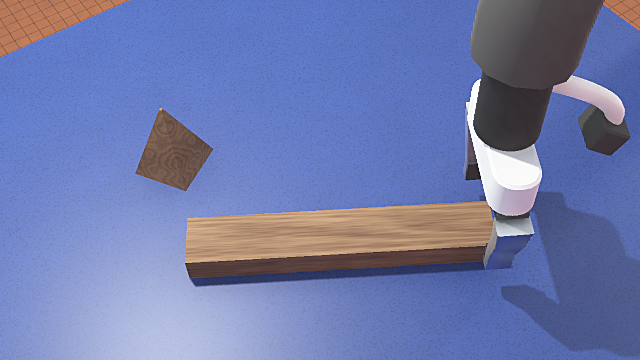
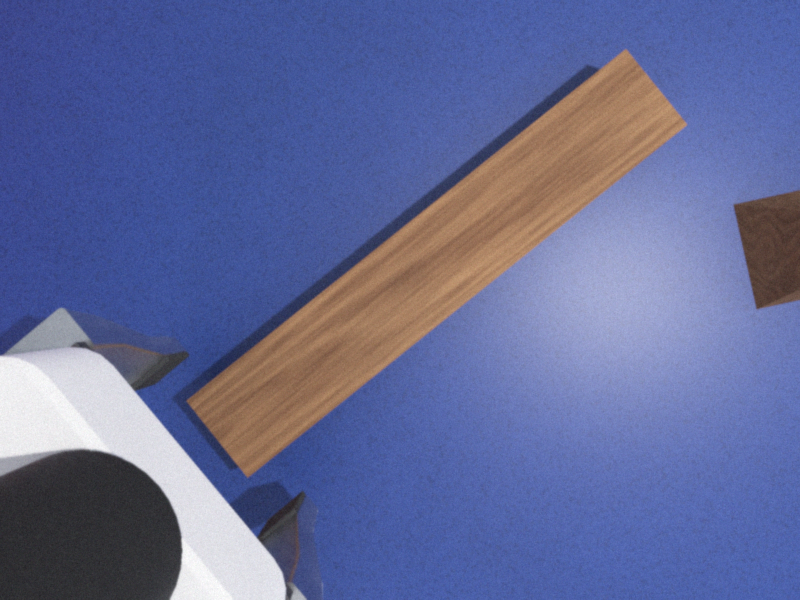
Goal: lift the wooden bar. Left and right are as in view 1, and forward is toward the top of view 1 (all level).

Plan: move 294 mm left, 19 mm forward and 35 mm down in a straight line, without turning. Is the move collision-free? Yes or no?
No
